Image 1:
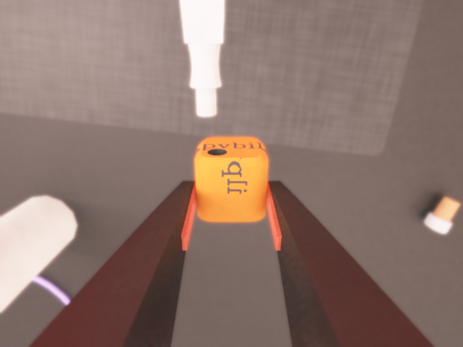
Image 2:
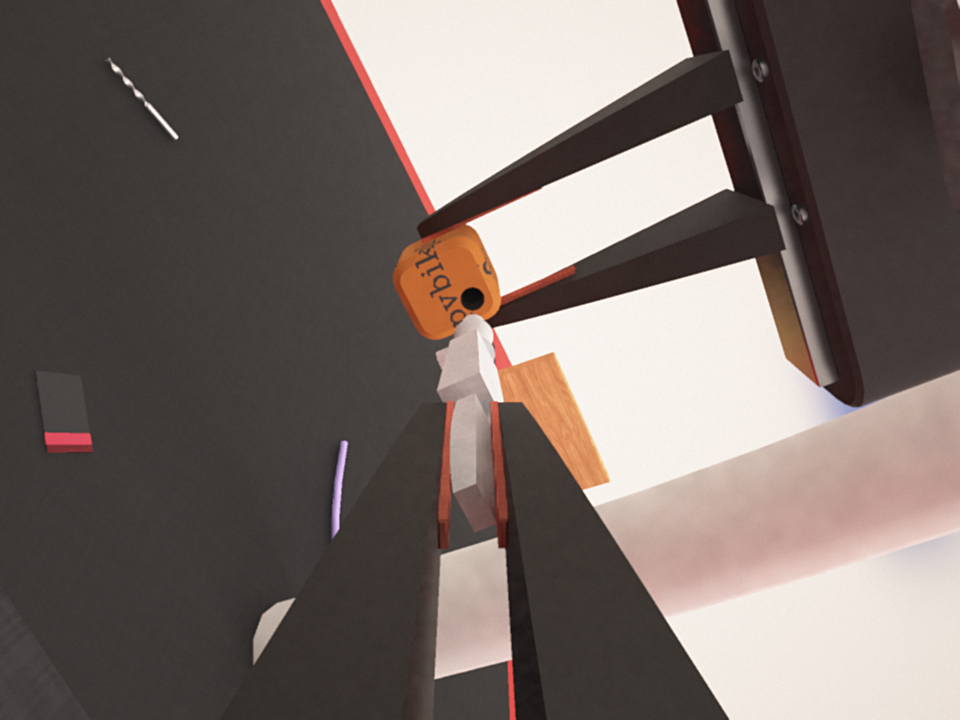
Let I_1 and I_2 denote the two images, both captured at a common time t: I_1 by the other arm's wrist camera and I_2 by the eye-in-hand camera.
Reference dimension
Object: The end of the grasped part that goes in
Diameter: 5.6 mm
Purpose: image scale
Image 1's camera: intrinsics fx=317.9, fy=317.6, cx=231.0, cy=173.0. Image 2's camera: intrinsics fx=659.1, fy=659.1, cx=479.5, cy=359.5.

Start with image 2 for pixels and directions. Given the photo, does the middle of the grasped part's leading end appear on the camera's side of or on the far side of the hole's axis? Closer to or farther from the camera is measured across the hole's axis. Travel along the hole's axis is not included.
far side
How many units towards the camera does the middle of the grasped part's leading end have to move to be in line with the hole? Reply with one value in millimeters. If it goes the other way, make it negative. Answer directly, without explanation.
3.1
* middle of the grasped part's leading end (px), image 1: (206, 114)
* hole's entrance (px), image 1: (217, 152)
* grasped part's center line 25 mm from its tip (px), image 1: (203, 19)
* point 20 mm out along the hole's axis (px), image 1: (215, 84)
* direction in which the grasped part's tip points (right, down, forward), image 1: [0.00, 0.91, 0.42]
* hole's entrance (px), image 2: (472, 299)
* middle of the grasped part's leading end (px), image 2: (473, 325)
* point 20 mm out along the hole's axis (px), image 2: (472, 324)
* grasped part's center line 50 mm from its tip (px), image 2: (474, 421)
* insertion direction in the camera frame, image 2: [-0.01, -0.36, 0.93]
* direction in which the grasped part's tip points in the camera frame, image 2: [-0.01, -0.36, 0.93]
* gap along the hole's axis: 11.4 mm
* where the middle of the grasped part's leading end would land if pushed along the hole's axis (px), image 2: (473, 311)
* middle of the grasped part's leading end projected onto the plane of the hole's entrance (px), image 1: (208, 150)
